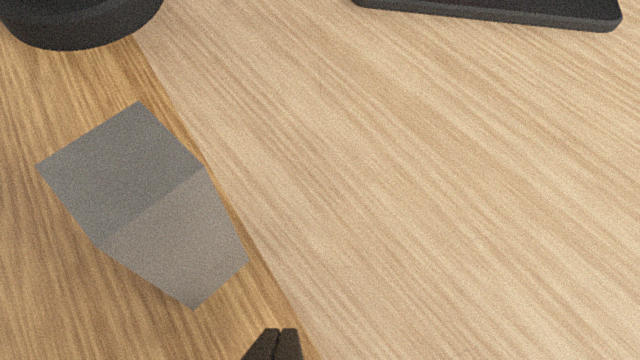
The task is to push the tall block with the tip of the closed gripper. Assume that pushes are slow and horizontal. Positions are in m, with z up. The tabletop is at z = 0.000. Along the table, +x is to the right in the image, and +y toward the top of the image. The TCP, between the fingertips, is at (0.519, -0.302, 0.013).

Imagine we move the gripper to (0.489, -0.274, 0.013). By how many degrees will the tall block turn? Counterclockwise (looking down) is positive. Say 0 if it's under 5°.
0
